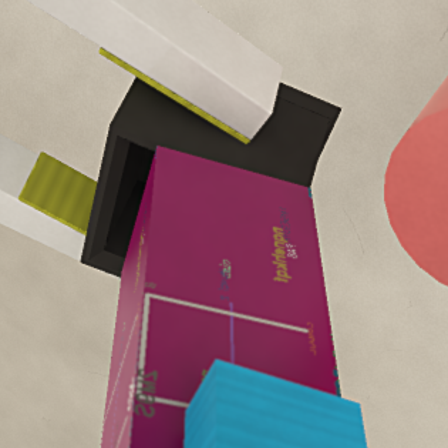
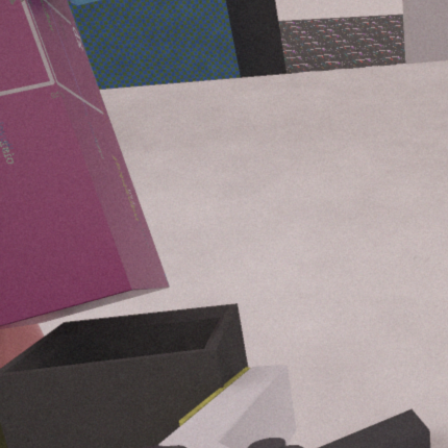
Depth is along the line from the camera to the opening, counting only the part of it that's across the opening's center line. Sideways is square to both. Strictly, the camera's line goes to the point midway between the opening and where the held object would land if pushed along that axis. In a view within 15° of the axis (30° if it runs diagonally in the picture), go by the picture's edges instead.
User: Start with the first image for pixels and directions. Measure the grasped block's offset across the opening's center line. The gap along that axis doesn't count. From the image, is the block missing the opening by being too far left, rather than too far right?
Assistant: No
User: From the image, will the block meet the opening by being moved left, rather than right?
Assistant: Yes
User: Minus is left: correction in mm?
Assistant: -4.3 mm
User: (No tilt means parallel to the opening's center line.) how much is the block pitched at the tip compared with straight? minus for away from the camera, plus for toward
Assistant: -11°
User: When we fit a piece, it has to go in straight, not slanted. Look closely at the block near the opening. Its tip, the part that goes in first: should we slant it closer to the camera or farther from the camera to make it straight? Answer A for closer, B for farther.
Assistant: A
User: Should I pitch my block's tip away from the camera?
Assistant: No.
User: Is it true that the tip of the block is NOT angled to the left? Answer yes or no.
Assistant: no
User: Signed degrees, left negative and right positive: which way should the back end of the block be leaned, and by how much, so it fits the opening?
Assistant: -11°
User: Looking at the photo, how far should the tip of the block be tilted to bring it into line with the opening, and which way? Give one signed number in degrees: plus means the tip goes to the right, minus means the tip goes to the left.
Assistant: 11°
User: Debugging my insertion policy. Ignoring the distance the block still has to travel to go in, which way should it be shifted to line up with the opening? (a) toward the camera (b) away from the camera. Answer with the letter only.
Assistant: b
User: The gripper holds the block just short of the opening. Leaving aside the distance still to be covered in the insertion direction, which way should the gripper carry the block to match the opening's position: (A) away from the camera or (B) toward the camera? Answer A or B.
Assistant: A
